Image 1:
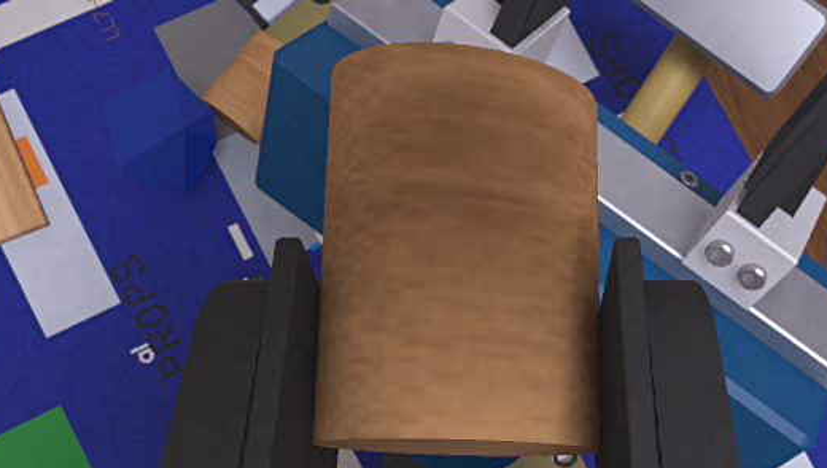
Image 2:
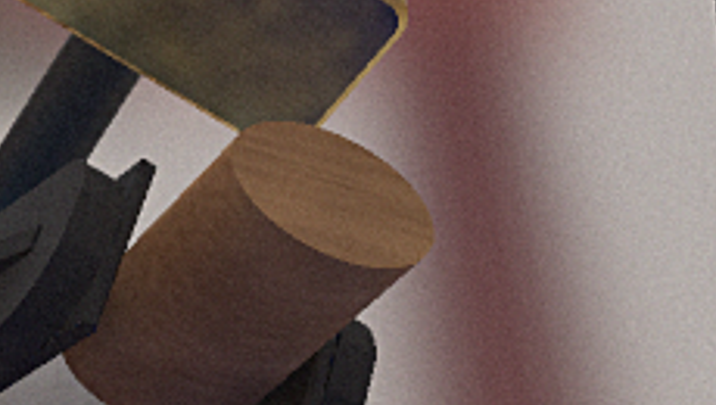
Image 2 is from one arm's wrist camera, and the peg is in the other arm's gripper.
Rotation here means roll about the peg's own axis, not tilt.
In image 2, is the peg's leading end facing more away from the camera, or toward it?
toward
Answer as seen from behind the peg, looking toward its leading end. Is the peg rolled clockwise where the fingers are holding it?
yes
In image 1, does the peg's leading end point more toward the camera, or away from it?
away
